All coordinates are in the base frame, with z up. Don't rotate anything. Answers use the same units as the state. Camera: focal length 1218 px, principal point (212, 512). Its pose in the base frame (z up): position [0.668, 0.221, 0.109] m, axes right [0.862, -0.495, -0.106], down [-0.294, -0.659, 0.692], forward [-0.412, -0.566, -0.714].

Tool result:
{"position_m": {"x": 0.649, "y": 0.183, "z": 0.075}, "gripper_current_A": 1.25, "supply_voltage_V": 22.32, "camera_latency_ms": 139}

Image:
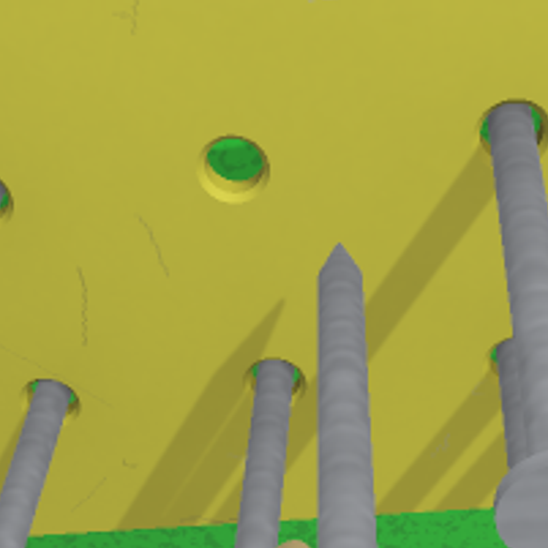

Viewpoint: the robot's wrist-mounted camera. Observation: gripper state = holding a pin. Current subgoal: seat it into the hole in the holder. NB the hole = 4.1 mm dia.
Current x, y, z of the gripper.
{"x": 0.649, "y": 0.183, "z": 0.075}
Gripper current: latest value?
1.25 A
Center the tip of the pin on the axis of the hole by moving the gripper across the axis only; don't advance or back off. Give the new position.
{"x": 0.644, "y": 0.189, "z": 0.075}
